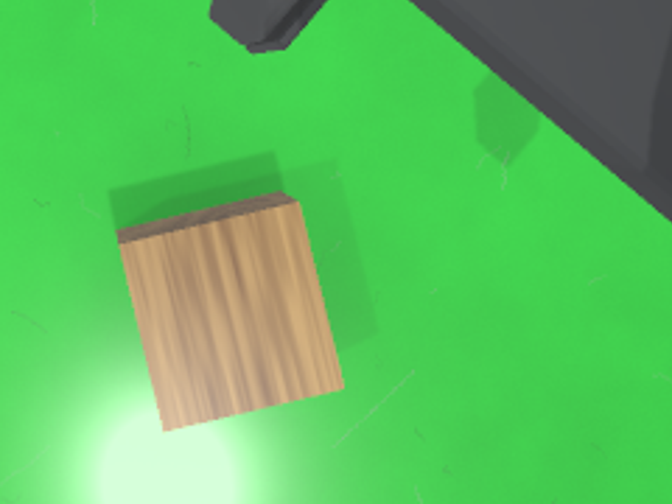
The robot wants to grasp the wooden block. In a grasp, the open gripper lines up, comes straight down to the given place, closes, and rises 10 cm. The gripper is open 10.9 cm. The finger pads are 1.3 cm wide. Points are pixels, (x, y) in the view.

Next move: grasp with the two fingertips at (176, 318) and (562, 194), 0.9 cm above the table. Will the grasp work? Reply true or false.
false
